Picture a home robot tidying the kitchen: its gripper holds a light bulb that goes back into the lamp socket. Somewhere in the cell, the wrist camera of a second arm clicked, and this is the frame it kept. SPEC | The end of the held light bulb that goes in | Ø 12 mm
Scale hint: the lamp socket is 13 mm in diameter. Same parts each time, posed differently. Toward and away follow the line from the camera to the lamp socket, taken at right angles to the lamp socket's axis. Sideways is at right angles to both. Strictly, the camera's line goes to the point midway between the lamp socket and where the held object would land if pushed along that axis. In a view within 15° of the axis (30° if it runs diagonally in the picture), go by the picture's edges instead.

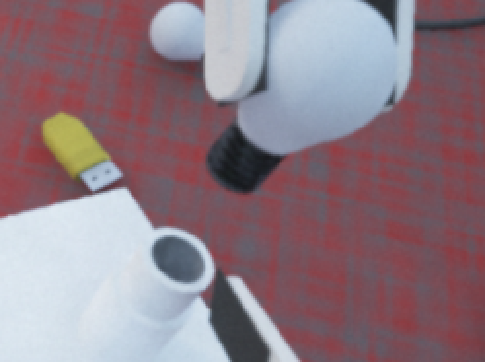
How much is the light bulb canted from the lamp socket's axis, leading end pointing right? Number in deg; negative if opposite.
-2.1
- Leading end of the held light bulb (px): [231, 171]
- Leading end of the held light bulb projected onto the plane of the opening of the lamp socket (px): [168, 254]

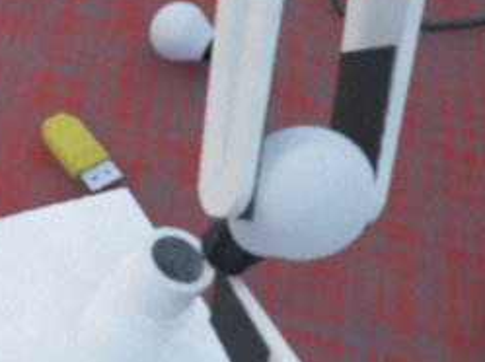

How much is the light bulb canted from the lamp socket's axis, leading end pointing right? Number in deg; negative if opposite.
-7.8
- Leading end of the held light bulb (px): [223, 251]
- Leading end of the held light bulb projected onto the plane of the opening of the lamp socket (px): [202, 276]

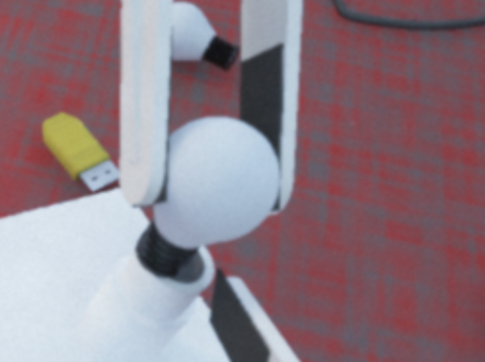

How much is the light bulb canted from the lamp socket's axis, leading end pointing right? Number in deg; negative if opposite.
0.9

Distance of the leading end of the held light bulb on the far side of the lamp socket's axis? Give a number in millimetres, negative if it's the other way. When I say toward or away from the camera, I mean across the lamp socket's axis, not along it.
-3.2
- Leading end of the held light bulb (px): [158, 256]
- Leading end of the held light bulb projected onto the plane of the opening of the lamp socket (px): [158, 257]

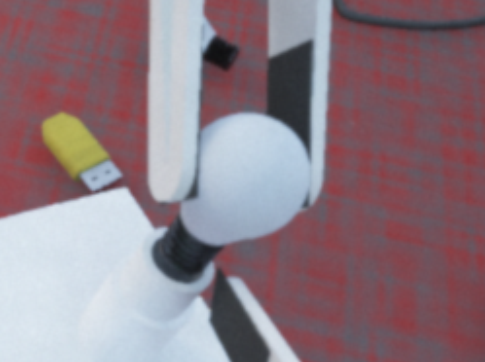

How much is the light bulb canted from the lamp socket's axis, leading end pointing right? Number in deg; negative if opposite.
0.0

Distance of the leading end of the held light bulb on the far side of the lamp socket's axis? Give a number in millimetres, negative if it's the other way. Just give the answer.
0.0
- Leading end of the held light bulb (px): [182, 253]
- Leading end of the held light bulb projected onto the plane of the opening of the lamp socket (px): [178, 259]
